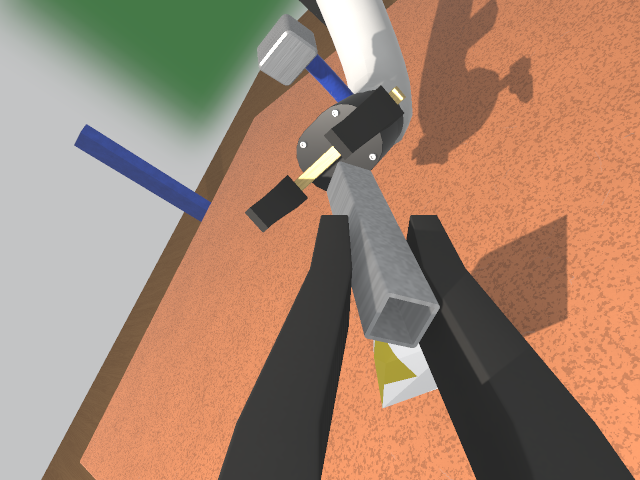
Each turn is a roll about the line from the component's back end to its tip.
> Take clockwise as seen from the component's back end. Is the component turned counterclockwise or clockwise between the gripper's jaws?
clockwise
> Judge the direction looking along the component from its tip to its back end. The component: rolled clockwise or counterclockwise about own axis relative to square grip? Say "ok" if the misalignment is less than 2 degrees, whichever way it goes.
counterclockwise
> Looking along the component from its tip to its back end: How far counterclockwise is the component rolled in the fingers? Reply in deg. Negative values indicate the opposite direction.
20
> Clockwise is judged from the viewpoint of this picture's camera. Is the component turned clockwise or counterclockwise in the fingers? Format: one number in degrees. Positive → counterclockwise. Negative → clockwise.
-20
